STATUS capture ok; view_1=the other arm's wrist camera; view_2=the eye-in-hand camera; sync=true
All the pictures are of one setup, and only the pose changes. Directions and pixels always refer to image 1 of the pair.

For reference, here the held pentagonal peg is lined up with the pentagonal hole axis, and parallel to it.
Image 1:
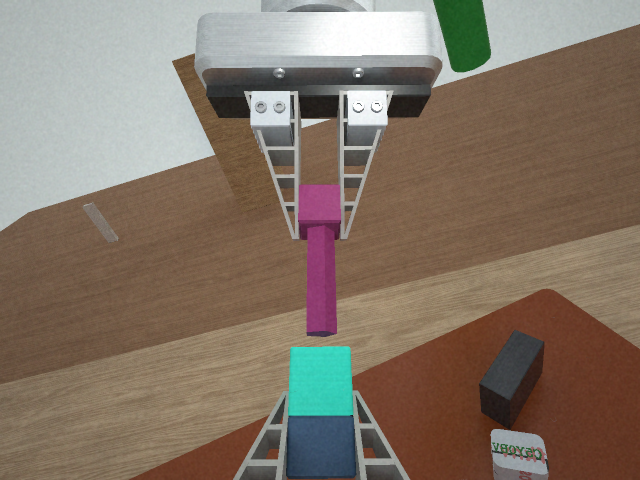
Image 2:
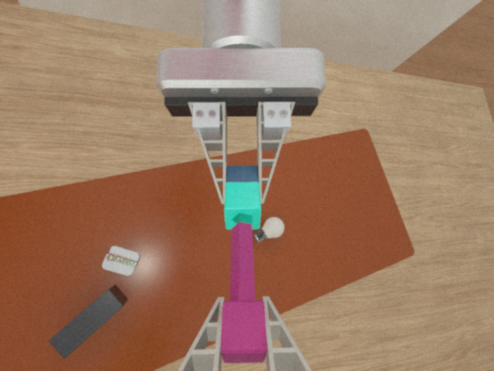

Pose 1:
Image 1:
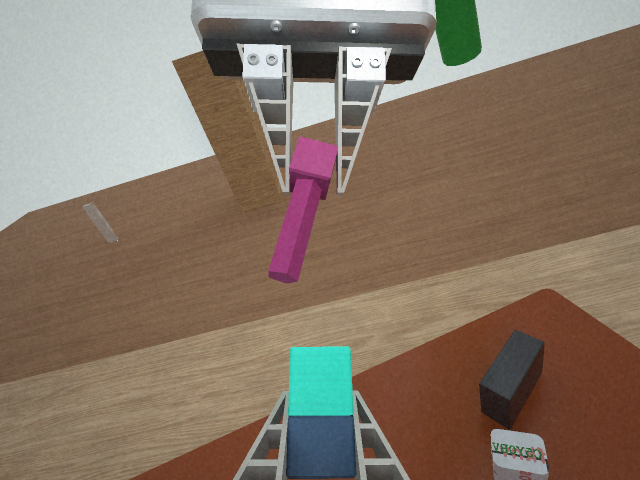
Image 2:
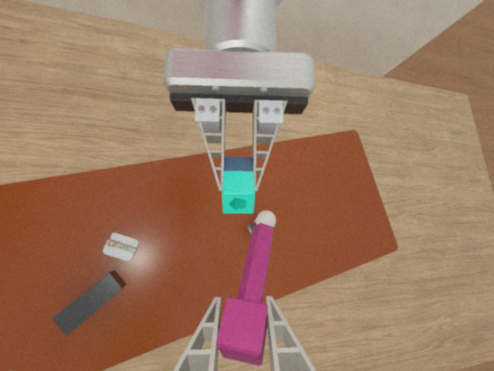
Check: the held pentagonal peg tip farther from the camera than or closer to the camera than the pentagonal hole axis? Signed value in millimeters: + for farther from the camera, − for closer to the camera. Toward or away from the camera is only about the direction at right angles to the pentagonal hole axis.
-8
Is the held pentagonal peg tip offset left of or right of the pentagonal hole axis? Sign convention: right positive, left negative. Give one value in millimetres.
-16
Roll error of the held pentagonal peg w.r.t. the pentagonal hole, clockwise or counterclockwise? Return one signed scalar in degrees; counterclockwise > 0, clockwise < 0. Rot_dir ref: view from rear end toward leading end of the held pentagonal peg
6
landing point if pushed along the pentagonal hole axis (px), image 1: (278, 347)

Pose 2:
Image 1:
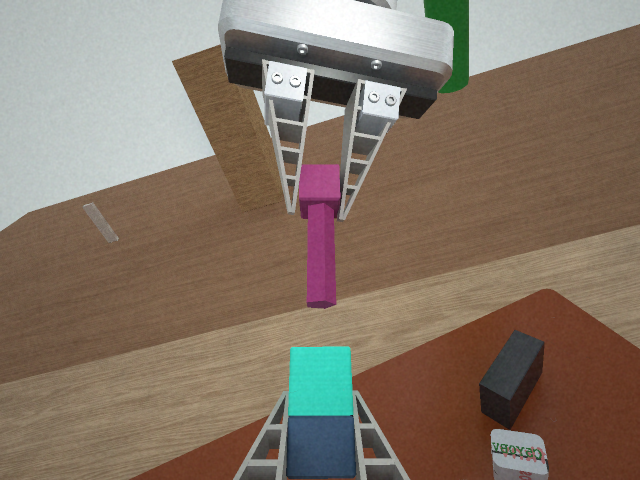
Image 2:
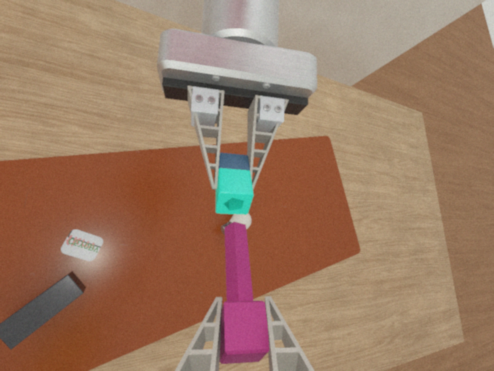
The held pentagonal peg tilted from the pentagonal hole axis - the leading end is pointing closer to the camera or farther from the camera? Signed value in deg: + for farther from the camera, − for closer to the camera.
0
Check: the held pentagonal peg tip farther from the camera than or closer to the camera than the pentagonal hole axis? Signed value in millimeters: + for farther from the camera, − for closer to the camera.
0
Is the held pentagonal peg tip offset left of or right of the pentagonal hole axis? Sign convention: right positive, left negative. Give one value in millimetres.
0
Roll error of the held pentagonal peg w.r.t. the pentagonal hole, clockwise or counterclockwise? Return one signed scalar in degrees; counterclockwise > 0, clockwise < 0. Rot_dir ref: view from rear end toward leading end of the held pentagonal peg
0
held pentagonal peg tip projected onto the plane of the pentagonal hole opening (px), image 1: (320, 351)

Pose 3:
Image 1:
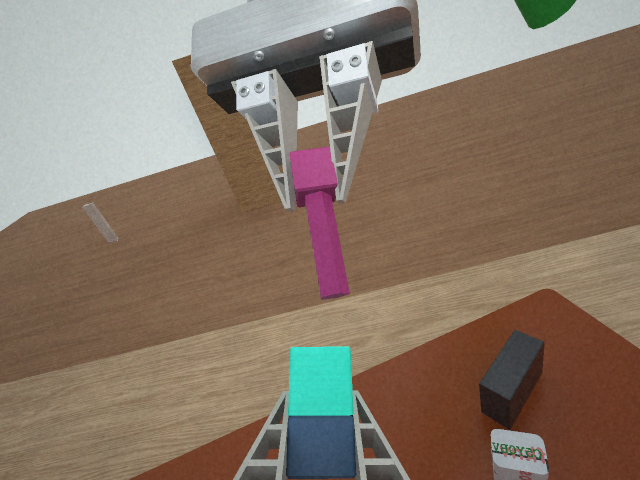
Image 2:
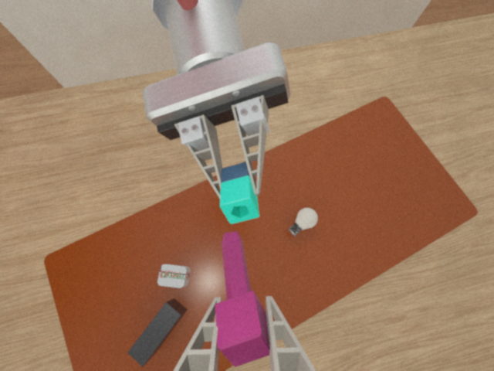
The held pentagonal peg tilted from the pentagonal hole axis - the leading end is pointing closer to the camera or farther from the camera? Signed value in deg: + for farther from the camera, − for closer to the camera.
8
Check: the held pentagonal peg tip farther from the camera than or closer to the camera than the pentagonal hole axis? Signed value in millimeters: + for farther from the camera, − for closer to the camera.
-1
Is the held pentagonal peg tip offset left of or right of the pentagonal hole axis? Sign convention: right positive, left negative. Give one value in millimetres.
6
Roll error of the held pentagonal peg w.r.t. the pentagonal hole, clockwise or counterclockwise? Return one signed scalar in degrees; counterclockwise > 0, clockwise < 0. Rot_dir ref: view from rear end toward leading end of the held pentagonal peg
0
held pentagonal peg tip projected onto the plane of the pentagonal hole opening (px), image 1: (335, 350)
